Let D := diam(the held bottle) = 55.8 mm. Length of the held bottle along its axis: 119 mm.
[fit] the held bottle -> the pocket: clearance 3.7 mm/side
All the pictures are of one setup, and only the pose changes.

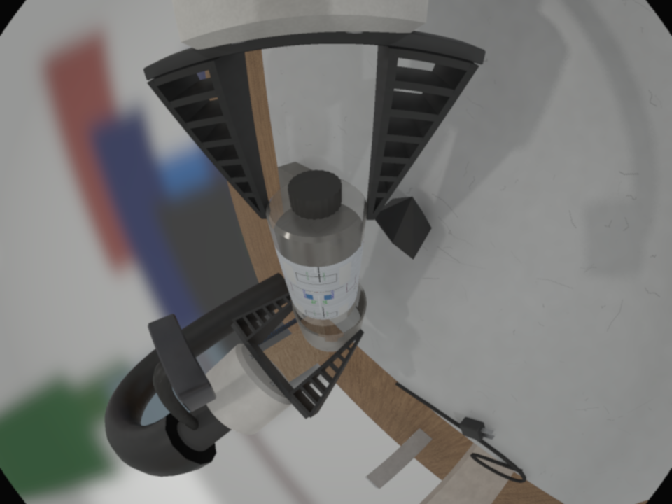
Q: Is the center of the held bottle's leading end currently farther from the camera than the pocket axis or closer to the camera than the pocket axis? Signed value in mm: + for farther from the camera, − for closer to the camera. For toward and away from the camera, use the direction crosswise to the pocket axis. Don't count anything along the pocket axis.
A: 2.0

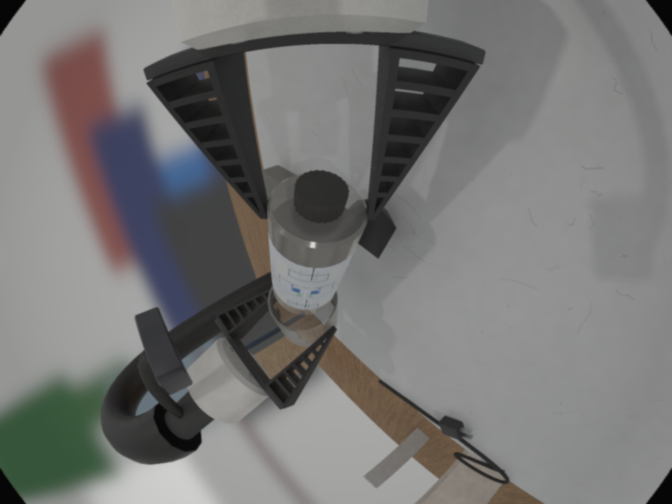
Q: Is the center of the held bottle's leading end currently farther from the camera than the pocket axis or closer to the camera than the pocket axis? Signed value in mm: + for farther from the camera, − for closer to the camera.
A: 3.8

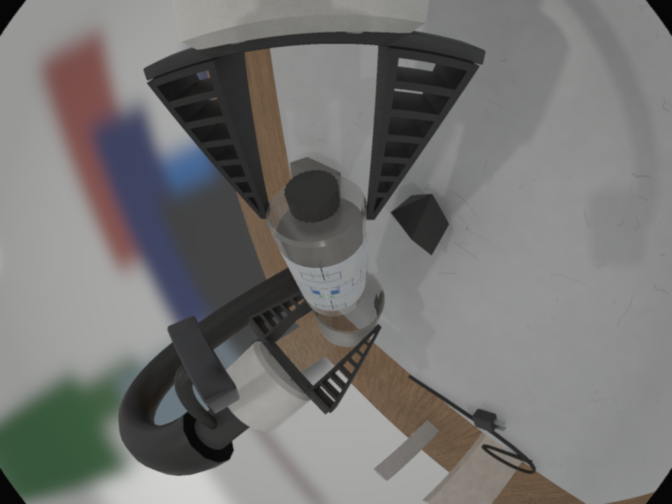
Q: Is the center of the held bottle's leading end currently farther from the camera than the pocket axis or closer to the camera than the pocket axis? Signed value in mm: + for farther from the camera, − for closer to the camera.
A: 8.2

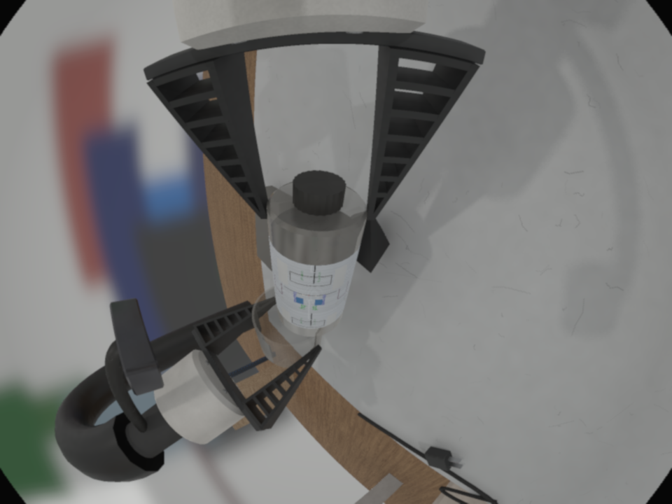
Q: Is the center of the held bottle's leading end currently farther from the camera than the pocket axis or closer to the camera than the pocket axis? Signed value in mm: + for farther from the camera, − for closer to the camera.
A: -4.0

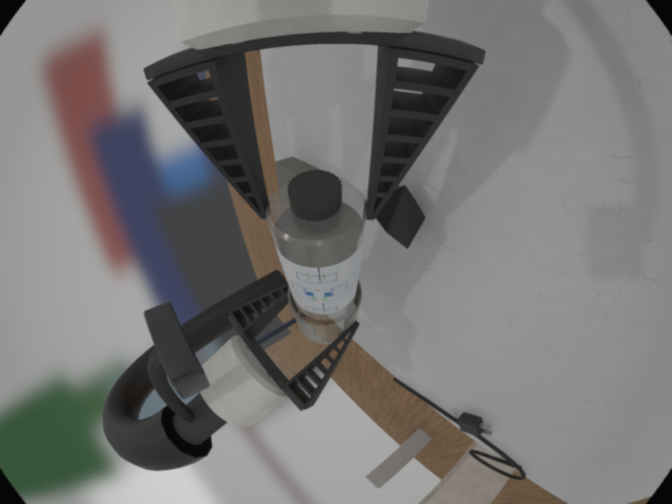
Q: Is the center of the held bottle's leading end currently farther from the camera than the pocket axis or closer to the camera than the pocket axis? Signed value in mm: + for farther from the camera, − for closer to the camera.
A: 0.0

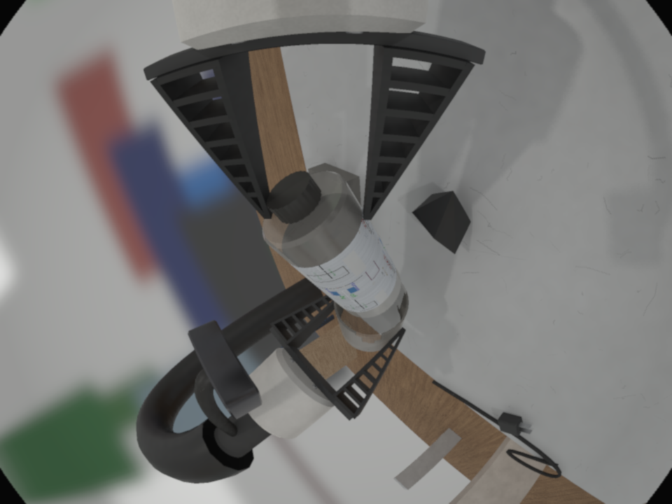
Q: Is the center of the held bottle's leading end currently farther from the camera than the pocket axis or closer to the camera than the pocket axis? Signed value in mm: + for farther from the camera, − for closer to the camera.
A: 6.6

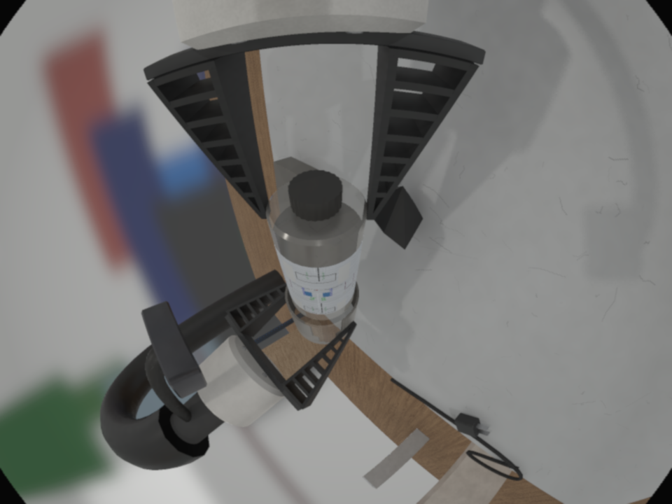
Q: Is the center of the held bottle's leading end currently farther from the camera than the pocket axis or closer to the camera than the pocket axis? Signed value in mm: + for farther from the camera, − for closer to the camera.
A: -0.1
